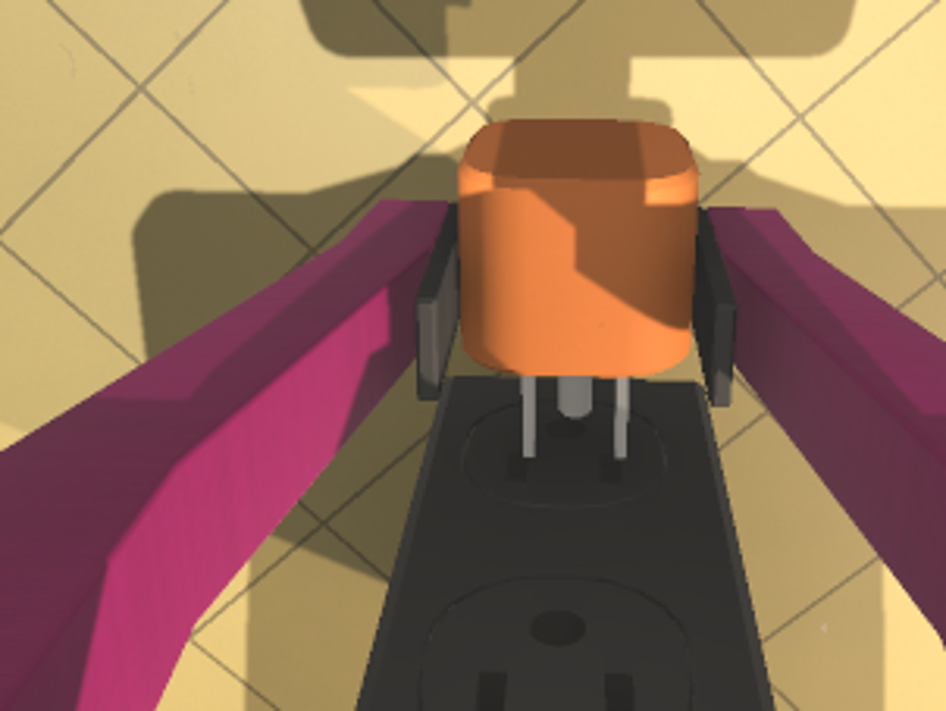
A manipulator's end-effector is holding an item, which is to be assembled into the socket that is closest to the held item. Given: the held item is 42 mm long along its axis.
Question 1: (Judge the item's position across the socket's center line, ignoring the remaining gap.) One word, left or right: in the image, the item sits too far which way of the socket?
right

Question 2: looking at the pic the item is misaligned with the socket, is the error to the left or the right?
to the right

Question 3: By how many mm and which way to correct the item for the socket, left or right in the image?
1.4 mm left

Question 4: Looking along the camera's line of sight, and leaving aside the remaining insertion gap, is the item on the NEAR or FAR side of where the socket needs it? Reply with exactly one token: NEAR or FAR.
FAR
